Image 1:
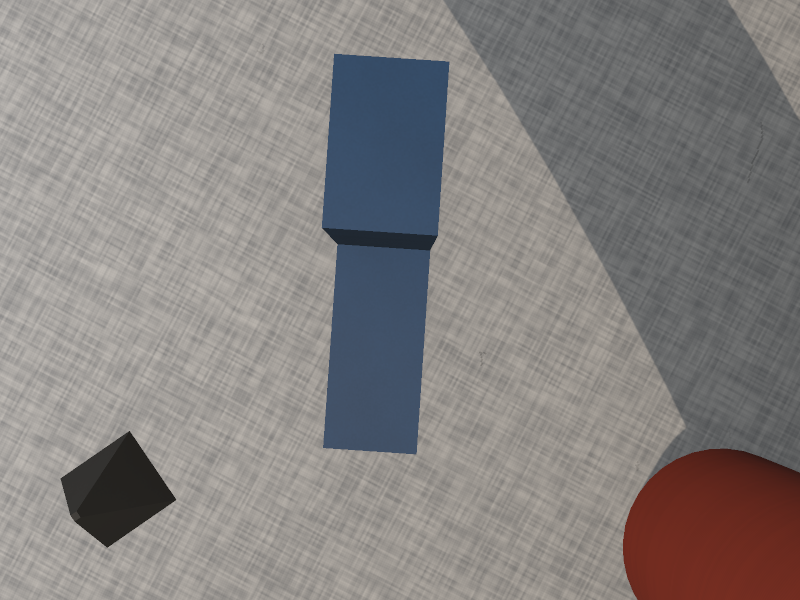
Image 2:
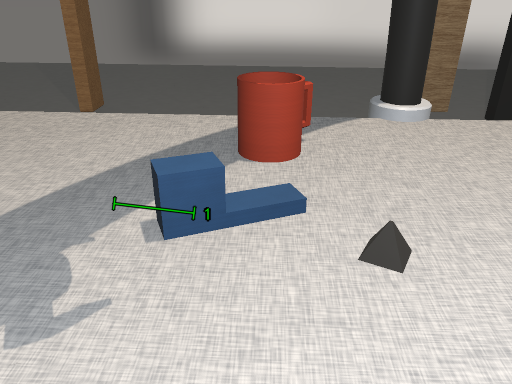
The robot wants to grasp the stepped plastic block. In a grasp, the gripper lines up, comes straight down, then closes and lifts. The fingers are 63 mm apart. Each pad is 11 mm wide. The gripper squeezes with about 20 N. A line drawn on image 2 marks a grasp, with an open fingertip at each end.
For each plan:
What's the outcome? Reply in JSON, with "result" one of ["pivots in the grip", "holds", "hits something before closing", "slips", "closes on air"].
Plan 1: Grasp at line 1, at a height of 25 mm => {"result": "slips"}
